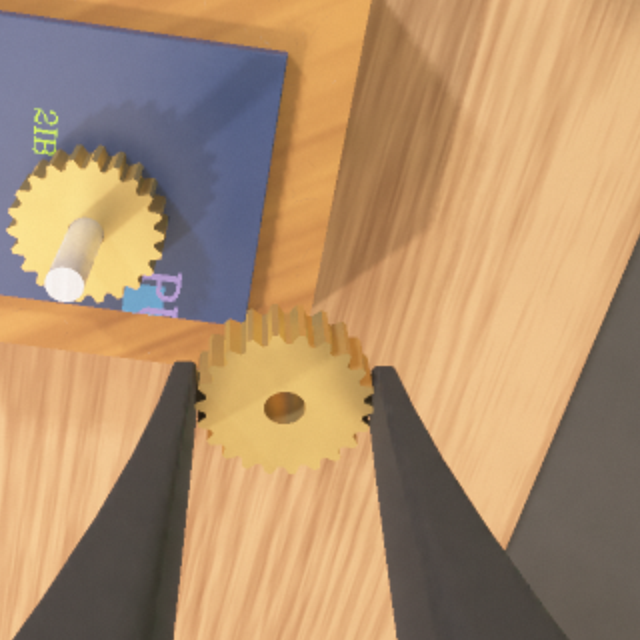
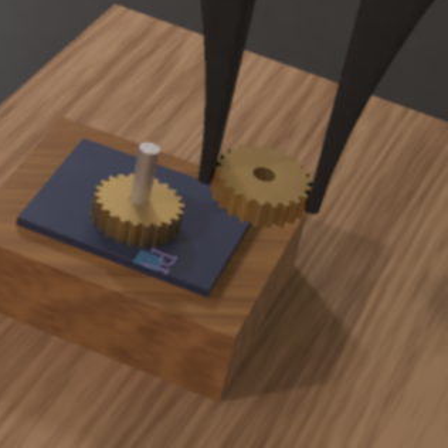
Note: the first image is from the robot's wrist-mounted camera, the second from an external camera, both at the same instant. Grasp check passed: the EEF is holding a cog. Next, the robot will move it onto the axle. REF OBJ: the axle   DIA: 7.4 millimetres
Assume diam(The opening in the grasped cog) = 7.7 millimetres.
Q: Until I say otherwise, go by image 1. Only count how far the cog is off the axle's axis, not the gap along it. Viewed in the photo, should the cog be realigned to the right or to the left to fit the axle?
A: Left

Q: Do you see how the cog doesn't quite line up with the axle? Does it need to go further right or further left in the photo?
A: It needs to go further left.

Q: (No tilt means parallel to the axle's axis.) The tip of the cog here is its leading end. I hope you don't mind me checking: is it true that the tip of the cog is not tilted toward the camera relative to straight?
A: No

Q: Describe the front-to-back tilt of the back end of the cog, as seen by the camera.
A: Leaning away from the camera

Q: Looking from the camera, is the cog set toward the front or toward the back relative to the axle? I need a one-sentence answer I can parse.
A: It is set toward the back.

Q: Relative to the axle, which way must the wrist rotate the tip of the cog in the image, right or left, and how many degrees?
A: Right, 2 degrees
